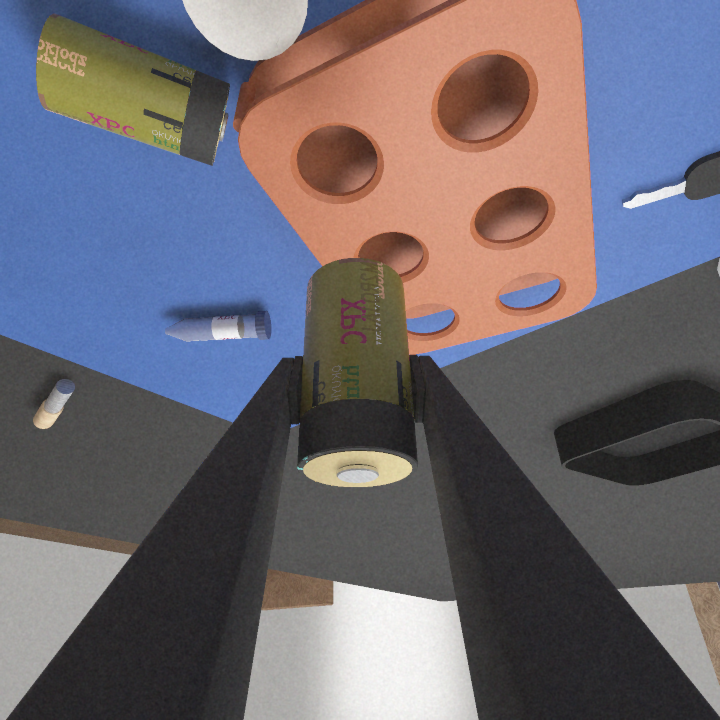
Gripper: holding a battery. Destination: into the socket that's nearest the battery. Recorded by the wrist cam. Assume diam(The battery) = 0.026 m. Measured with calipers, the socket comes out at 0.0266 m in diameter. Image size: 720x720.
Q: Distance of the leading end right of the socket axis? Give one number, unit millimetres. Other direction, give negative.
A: 5.4

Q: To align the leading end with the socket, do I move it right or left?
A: left

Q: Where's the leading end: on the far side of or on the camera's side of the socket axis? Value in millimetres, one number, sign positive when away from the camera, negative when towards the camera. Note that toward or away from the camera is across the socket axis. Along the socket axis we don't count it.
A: -0.5
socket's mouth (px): (337, 166)
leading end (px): (355, 290)
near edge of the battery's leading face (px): (356, 256)
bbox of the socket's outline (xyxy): [296, 128, 377, 199]
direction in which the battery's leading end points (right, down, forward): [-0.01, -0.85, 0.52]
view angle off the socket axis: 36°
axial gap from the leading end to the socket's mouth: 52.7 mm
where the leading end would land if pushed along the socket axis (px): (353, 165)
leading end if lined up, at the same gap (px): (335, 291)
